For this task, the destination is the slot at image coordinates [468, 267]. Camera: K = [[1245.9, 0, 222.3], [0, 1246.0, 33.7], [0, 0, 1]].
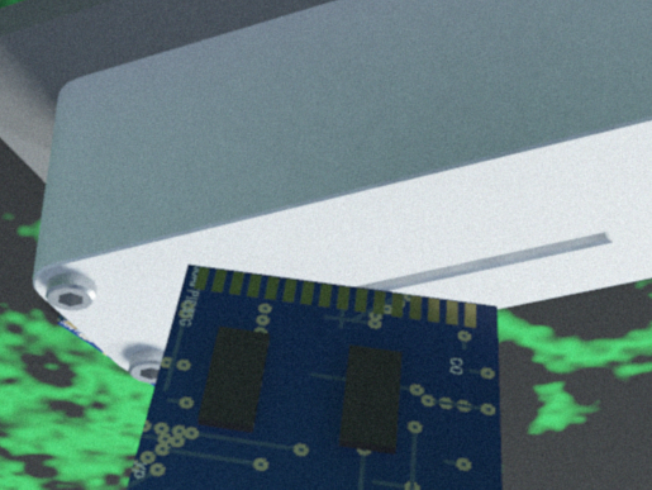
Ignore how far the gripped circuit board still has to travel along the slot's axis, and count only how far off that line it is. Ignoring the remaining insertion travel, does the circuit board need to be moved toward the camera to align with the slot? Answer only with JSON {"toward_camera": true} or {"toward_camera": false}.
{"toward_camera": false}
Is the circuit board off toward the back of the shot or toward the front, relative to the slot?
Toward the front
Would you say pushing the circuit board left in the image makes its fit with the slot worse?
Yes
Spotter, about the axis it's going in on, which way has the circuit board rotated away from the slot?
Clockwise
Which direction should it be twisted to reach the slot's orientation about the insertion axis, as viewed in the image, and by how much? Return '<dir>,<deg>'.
counterclockwise,25
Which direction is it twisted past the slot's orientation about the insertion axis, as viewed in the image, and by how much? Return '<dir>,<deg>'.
clockwise,25
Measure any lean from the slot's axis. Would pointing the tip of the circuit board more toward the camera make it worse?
No
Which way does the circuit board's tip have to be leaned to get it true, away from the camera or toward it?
Toward
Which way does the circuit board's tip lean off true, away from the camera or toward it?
Away
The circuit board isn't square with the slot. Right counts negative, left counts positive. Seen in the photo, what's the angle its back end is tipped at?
6°
